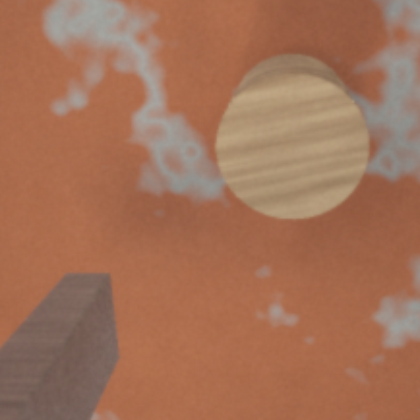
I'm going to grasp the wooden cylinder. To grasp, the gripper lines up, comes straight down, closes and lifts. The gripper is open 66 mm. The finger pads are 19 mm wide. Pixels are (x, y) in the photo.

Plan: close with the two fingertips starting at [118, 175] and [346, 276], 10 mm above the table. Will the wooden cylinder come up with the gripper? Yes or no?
No
